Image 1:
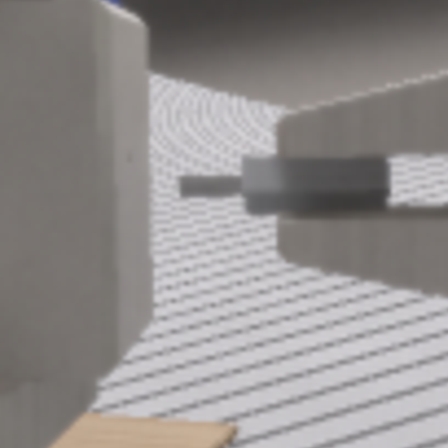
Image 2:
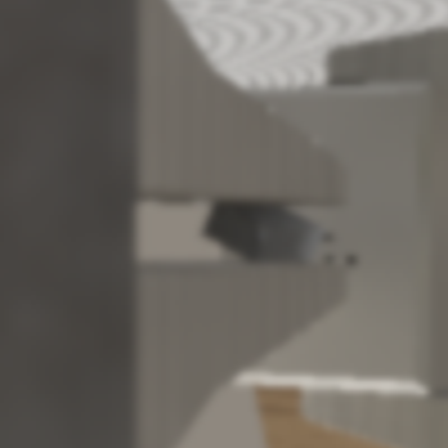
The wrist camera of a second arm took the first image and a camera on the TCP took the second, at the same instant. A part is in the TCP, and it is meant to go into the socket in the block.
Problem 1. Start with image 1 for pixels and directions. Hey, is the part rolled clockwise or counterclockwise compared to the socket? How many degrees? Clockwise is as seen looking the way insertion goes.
Can't tell exactly from this view: probably between 44° clockwise and 6° clockwise. I'd look again from closer, or from another side.
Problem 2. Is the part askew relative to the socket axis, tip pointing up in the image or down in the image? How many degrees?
0°
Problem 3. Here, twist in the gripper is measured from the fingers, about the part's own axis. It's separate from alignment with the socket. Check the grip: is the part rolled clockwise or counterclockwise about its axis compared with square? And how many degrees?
Can't tell exactly from this view: somewhere between 59° clockwise and 21° clockwise. I'd look again from closer, or from another side.
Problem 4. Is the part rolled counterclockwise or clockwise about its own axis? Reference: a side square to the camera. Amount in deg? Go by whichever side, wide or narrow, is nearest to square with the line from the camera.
Hard to tell from this view: somewhere between 36° clockwise and 22° counterclockwise. A closer look or another angle would help.
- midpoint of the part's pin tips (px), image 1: (179, 187)
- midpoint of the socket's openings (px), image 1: (129, 155)
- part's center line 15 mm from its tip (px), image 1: (340, 184)
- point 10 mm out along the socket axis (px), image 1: (235, 153)
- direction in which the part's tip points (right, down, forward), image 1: [-0.99, 0.01, 0.10]
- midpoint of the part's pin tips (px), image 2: (320, 232)
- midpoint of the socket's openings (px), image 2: (339, 260)
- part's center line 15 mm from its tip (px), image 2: (254, 231)
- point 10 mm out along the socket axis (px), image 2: (300, 261)
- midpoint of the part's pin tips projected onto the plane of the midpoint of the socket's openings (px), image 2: (338, 232)
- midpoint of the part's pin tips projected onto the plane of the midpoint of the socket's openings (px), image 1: (130, 187)
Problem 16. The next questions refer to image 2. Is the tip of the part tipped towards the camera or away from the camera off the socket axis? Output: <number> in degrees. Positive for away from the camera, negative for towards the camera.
0
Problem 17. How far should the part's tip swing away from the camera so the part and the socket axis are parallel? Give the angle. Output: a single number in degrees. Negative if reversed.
0
